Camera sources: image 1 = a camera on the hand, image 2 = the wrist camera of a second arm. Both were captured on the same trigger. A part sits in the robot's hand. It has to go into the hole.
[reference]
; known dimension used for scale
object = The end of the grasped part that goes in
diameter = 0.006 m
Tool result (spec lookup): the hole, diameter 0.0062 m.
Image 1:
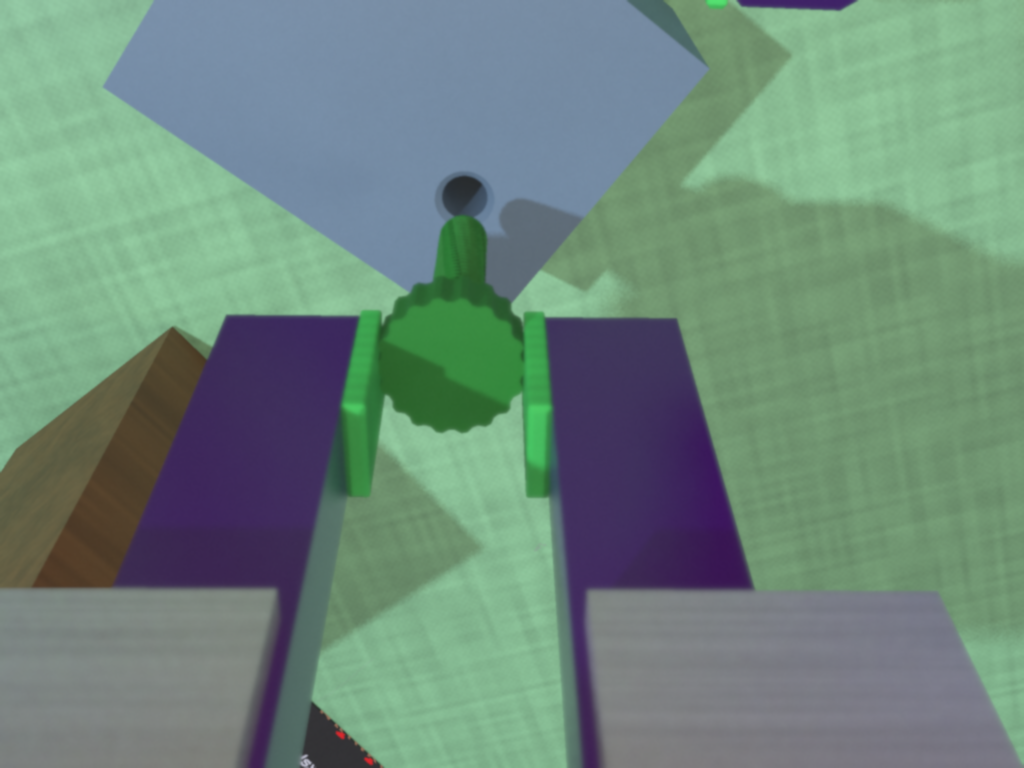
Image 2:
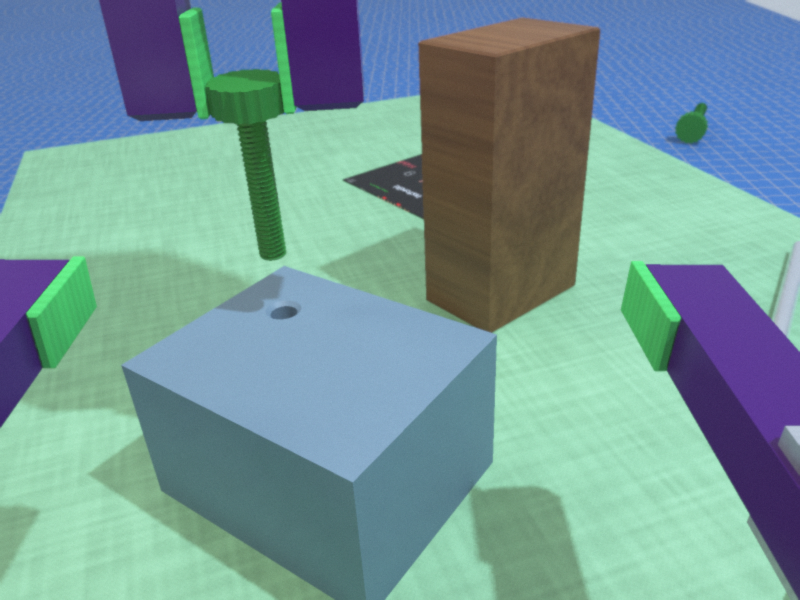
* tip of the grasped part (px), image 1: [463, 236]
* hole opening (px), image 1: [464, 199]
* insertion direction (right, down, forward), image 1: [-0.01, -0.49, 0.87]
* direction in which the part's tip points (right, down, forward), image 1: [-0.01, -0.45, 0.89]
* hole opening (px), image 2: [283, 309]
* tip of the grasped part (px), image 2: [273, 254]
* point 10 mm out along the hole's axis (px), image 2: [277, 271]
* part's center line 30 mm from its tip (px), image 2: [250, 118]
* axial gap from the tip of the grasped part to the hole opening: 14.5 mm
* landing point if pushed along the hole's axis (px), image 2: [282, 311]
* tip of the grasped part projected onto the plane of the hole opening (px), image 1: [466, 195]

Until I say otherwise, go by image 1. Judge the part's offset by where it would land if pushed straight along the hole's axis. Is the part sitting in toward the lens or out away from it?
in

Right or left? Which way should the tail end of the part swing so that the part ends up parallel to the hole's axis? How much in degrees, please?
right, 1°

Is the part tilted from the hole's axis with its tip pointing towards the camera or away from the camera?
away

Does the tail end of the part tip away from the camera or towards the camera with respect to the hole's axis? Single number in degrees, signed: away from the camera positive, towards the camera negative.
-3
